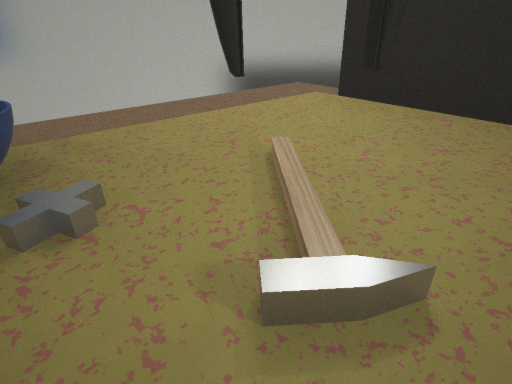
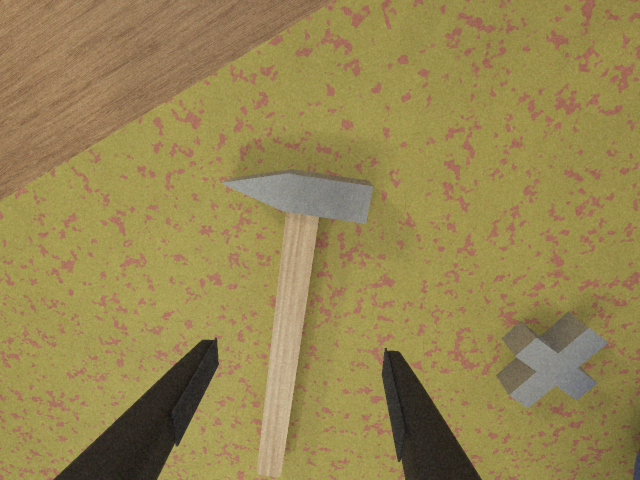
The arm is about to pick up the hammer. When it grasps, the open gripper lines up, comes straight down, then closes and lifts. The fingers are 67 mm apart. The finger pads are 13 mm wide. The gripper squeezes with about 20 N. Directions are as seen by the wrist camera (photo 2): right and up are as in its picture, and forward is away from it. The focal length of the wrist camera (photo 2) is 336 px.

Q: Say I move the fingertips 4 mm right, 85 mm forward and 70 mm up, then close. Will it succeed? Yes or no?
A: No

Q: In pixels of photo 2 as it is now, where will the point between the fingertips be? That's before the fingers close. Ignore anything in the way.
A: (313, 205)

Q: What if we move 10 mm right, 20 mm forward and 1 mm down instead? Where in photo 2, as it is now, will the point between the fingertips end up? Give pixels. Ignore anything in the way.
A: (323, 343)

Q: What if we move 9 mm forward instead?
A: (301, 349)

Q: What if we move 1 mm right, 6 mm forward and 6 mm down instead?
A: (303, 366)

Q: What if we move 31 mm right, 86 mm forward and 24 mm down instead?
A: (354, 346)

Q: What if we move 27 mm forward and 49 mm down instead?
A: (303, 439)

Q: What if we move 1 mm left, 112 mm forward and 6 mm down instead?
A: (307, 312)

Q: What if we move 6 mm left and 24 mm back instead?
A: (276, 381)
